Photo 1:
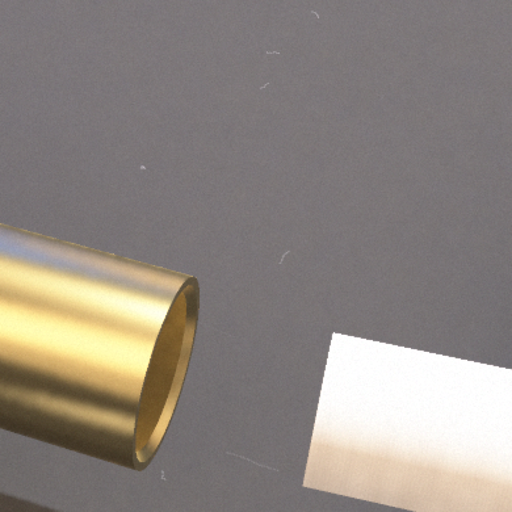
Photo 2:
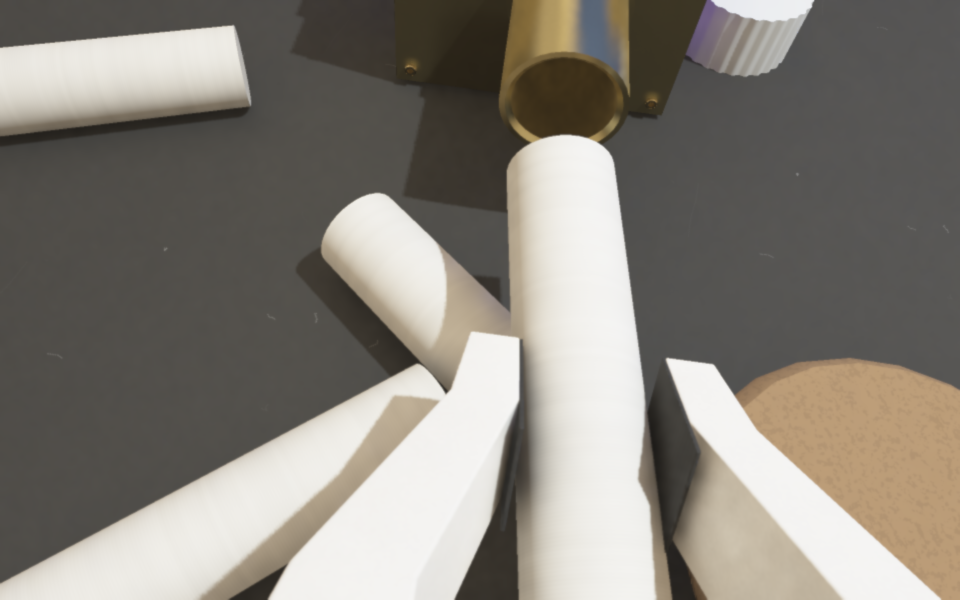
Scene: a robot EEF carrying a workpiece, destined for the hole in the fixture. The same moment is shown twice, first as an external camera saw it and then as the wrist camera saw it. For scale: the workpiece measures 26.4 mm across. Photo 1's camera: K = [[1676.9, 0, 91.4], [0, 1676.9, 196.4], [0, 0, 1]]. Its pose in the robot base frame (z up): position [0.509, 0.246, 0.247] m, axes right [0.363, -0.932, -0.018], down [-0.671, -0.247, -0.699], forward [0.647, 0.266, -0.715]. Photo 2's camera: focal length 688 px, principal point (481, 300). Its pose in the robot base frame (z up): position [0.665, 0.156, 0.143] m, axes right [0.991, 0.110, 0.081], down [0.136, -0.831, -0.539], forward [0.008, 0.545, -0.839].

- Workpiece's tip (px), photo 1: (318, 409)
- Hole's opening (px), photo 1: (167, 373)
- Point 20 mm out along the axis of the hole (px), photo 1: (277, 405)
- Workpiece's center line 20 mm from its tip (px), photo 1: (436, 434)
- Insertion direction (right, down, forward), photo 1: [-0.93, -0.25, 0.27]
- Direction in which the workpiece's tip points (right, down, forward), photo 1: [-0.97, -0.19, 0.16]
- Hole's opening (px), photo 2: (563, 106)
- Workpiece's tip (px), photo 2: (560, 173)
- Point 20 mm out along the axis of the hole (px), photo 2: (559, 159)
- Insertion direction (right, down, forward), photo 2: [0.11, -0.83, 0.54]
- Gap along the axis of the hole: 27.0 mm
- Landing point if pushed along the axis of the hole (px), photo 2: (564, 100)
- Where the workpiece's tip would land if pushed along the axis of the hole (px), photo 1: (167, 365)
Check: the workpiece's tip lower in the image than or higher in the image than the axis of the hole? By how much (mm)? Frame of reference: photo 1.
1.3 mm higher
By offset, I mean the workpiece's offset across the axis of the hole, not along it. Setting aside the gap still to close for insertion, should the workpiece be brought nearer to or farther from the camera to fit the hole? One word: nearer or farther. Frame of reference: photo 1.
farther
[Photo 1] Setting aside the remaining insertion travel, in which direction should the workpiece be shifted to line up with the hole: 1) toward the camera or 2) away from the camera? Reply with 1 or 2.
2
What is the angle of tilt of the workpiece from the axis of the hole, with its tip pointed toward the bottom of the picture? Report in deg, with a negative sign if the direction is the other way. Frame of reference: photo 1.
+4
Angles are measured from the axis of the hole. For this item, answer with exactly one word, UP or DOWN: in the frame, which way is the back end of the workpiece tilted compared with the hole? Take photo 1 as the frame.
UP
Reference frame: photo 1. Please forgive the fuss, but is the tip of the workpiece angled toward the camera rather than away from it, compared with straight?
Yes
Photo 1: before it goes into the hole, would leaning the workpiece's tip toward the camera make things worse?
yes
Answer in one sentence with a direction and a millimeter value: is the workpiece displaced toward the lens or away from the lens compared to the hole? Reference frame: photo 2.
It is displaced 2.3 mm toward the lens.
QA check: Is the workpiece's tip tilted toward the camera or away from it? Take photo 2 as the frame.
The tip is tilted 3° toward the camera.
